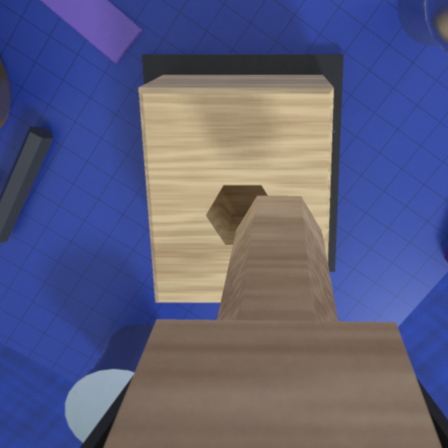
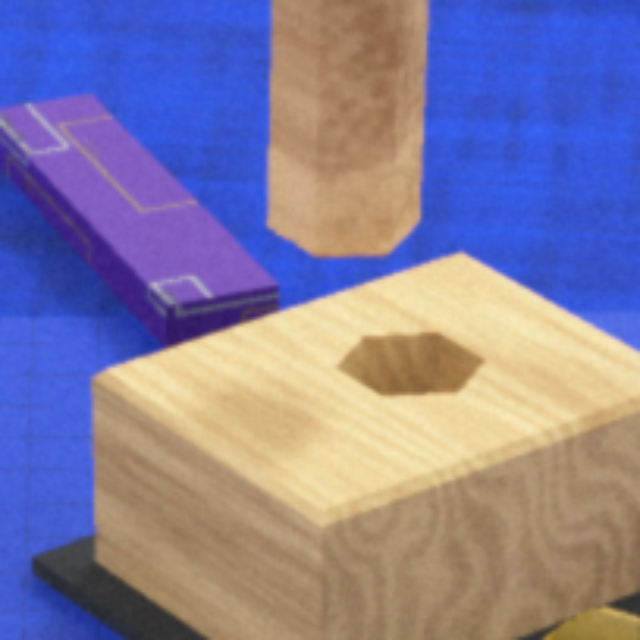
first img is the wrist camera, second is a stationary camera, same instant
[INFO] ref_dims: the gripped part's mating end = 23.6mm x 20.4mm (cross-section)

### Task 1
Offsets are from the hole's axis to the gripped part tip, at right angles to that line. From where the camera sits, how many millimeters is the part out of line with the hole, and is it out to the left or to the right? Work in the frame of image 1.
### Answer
11 mm, to the right
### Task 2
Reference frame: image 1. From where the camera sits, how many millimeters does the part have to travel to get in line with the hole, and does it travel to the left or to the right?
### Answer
11 mm, to the left
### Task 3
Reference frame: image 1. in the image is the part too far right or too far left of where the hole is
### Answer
too far right
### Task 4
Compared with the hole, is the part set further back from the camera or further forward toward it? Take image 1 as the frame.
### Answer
Further forward
